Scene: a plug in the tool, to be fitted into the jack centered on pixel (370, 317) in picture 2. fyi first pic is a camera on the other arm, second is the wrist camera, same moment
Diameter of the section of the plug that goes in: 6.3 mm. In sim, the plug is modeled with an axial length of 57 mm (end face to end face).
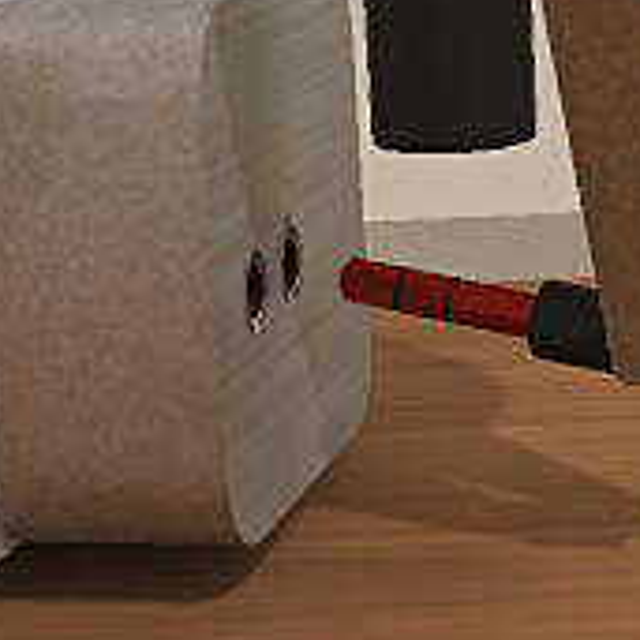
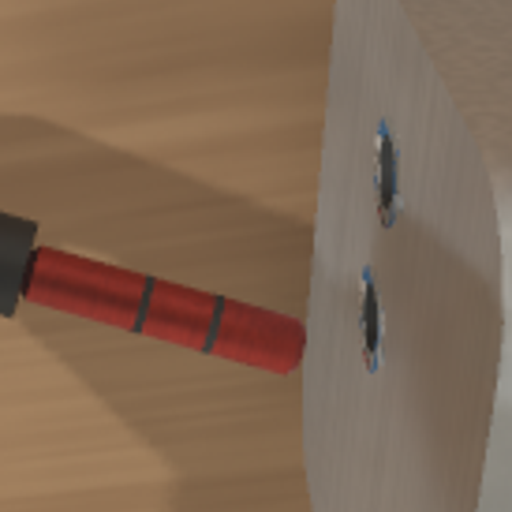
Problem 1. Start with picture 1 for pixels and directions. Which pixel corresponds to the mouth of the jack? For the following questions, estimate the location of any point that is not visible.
(290, 264)
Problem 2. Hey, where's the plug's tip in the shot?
(345, 278)
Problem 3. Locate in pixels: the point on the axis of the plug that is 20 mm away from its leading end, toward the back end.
(476, 304)
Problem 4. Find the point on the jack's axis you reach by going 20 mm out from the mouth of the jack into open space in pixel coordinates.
(432, 262)
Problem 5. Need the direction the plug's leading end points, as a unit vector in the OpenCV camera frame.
[-0.92, -0.17, 0.37]
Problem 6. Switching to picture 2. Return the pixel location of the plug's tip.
(300, 349)
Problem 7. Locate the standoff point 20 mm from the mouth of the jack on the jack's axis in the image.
(170, 314)
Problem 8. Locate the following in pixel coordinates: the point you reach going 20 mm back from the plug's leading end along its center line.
(115, 296)
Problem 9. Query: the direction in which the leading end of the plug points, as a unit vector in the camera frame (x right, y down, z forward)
[0.96, 0.26, -0.13]
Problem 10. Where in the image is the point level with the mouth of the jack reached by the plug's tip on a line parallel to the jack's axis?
(358, 350)
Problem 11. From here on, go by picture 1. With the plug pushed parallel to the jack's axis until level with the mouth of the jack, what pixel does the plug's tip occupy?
(304, 278)
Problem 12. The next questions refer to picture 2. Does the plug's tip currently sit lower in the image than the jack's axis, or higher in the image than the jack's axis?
Lower
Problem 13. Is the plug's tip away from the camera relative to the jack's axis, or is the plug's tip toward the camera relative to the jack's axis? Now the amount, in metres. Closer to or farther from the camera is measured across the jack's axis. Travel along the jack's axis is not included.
0.0065 m away
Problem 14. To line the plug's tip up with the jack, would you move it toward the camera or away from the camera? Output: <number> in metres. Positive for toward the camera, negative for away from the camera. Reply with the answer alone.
+0.0065
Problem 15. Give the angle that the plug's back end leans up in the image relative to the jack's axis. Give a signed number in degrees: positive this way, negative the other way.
+15
